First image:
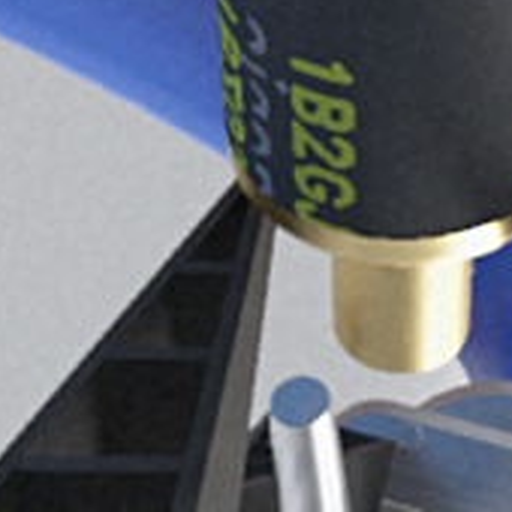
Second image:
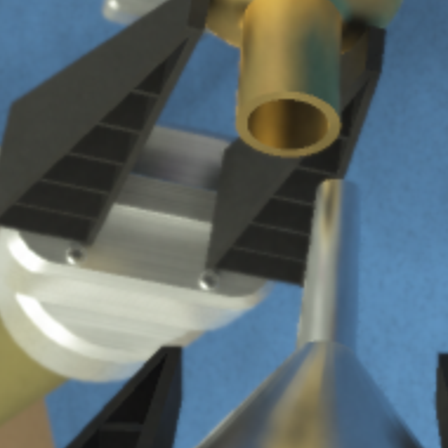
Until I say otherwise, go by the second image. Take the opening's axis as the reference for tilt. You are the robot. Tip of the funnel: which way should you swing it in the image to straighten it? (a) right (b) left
b
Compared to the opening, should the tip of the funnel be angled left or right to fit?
Left.
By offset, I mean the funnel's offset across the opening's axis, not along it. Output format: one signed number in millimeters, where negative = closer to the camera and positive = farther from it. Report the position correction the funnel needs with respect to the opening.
-12.2
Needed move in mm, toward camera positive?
12.2 mm
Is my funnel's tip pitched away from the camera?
Yes.
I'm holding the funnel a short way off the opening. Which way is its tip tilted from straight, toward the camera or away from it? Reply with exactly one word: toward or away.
away
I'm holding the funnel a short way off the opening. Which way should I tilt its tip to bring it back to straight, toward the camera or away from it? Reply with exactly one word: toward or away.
toward
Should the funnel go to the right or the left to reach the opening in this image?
The left
